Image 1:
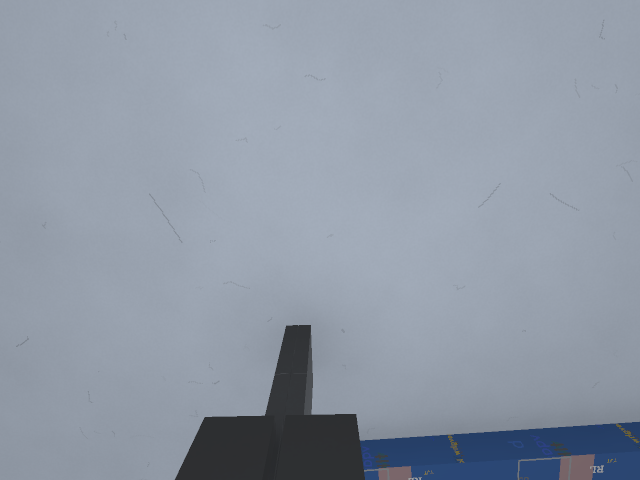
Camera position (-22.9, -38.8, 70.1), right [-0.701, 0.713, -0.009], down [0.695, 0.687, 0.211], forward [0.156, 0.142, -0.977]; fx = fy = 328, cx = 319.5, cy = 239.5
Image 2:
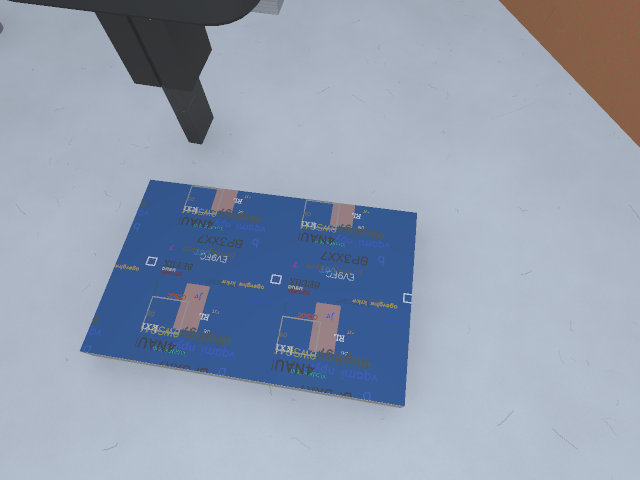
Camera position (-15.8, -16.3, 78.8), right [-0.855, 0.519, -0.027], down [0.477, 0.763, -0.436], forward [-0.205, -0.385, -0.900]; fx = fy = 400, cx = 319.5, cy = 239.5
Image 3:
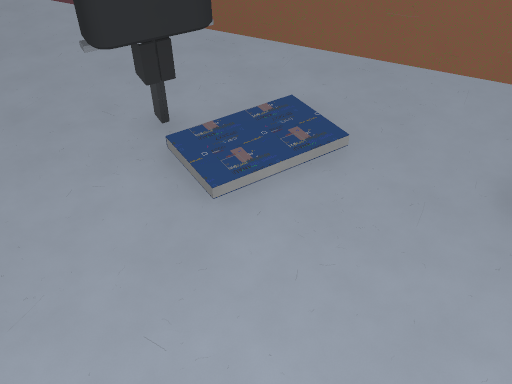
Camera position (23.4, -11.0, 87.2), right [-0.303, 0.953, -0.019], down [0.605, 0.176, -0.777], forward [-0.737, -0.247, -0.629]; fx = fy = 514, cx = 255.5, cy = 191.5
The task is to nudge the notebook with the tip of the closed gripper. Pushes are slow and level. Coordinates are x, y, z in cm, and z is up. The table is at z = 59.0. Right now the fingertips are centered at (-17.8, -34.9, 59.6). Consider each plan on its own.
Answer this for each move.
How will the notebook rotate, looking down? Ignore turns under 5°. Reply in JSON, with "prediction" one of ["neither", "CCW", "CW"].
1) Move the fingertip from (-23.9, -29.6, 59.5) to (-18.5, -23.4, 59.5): {"prediction": "CW"}
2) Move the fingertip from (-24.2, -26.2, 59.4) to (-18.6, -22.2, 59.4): {"prediction": "CW"}
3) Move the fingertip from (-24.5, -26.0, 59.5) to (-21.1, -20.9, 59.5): {"prediction": "CW"}
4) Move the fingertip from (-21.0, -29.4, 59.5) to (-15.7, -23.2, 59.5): {"prediction": "neither"}
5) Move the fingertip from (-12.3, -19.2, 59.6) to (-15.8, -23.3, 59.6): {"prediction": "neither"}
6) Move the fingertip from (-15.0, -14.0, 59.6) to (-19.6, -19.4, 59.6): {"prediction": "CCW"}
